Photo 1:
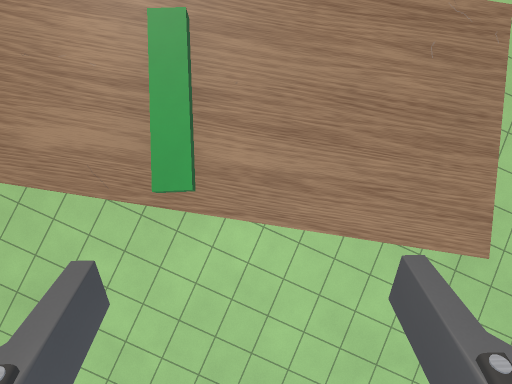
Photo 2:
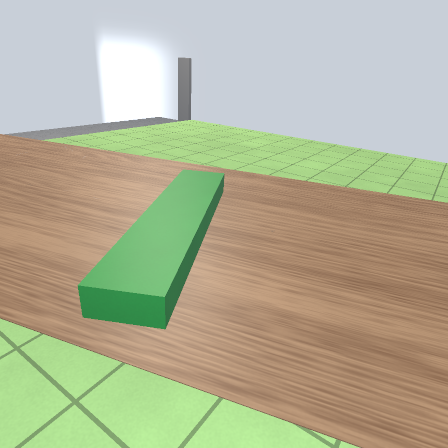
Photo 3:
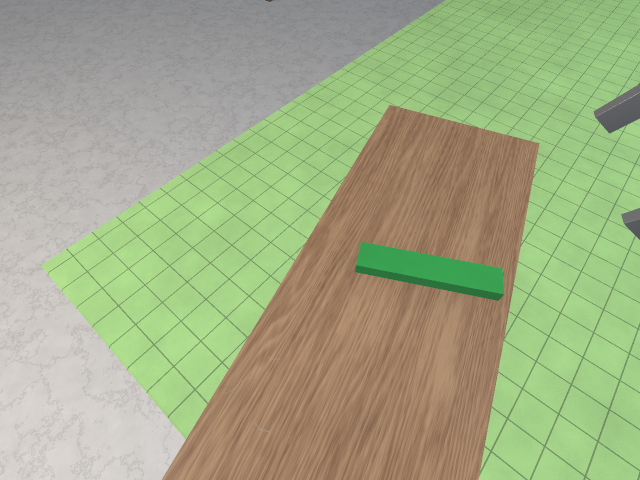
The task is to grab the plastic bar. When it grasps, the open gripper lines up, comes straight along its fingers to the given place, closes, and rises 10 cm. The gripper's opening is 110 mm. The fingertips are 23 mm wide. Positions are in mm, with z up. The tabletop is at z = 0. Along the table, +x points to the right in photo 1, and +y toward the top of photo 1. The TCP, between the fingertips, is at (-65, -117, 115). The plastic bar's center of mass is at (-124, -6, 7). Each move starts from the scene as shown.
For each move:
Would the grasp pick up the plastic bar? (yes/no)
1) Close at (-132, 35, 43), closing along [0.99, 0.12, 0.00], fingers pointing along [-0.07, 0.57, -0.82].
no
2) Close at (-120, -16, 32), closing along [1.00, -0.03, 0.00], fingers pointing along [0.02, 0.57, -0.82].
no
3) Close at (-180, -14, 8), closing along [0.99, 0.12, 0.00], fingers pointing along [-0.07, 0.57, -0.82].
no
